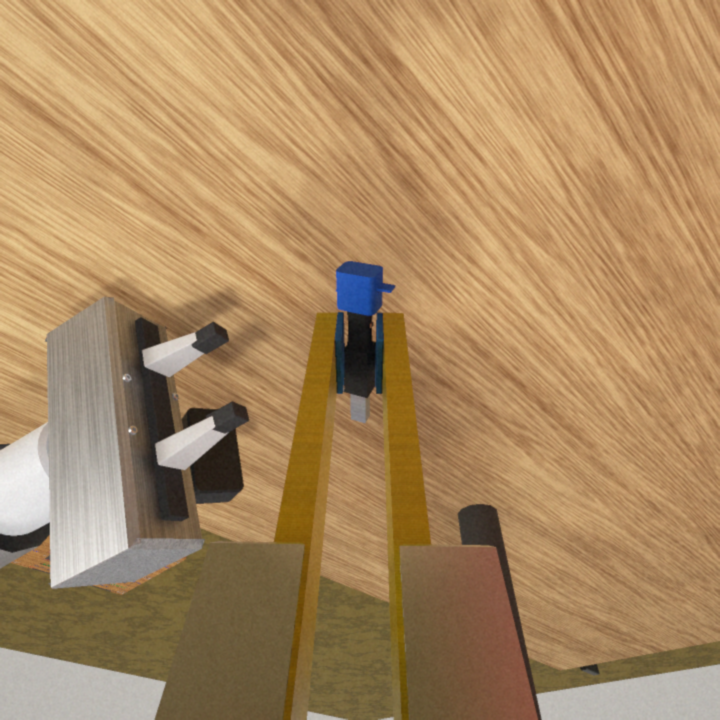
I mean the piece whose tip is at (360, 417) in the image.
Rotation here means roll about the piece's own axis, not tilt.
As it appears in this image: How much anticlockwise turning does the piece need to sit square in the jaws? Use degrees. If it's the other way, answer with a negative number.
22

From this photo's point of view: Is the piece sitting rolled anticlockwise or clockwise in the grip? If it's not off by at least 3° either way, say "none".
clockwise

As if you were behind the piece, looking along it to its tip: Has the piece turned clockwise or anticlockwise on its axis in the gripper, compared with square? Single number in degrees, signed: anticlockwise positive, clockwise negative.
-22

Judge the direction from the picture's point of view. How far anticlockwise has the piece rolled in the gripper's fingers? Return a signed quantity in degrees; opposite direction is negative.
-22
